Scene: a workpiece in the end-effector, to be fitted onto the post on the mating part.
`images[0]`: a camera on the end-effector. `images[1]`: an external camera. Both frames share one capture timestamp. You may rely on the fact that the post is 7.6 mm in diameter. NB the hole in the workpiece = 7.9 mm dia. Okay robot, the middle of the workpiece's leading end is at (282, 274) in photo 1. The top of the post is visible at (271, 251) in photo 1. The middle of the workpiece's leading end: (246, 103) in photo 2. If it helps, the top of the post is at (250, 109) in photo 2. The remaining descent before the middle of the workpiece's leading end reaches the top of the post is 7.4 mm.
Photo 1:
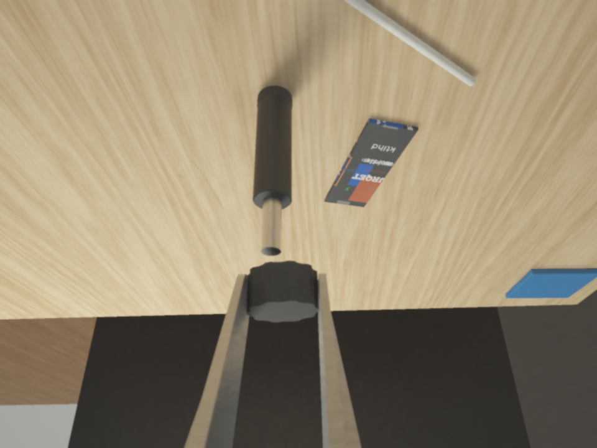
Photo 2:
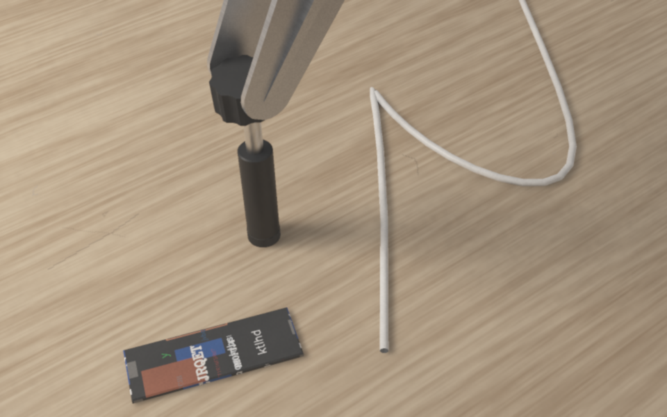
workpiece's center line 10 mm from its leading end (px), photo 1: (283, 300)
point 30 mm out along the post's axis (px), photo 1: (268, 331)
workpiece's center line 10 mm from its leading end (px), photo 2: (243, 84)
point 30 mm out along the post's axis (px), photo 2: (244, 49)
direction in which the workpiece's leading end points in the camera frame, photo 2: [0.04, 0.64, 0.76]
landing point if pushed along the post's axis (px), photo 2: (247, 117)
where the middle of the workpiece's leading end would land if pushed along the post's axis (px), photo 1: (282, 255)

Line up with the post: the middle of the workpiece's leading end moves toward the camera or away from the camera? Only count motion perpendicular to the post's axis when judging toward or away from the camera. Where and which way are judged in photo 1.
toward

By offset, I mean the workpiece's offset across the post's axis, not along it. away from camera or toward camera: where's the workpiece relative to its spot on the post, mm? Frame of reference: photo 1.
away from camera, 3.4 mm

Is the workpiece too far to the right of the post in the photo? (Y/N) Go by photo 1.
Y

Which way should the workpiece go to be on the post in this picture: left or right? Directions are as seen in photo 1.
left

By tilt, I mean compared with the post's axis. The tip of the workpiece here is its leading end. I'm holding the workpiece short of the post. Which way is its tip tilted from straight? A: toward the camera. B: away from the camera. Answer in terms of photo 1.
A

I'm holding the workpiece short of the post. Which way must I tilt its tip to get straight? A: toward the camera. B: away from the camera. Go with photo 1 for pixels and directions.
B
